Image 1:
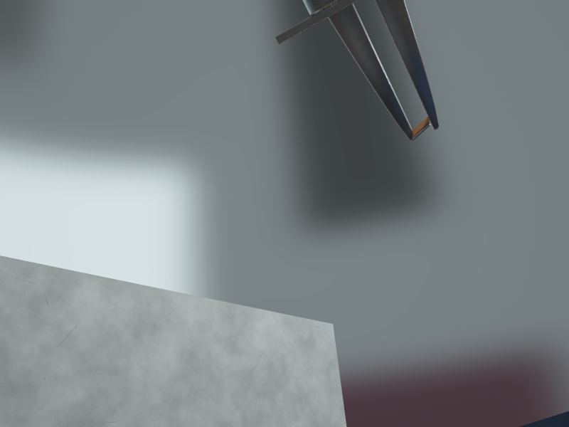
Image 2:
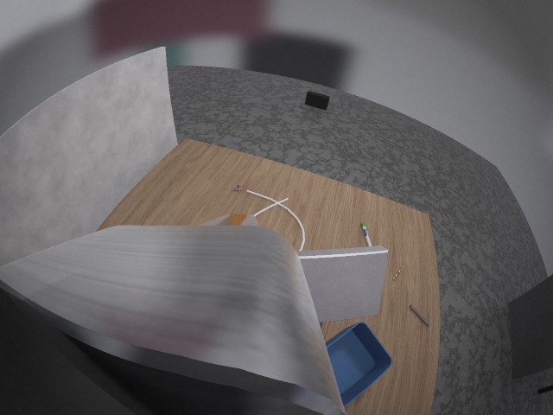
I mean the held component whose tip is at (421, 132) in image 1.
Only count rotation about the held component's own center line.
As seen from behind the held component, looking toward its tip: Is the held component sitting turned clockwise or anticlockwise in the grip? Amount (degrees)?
Clockwise, 18 degrees
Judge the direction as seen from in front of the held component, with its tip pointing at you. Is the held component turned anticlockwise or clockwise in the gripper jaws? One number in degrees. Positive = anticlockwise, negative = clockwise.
+18
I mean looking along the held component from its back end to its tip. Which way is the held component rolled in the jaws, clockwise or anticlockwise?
Clockwise
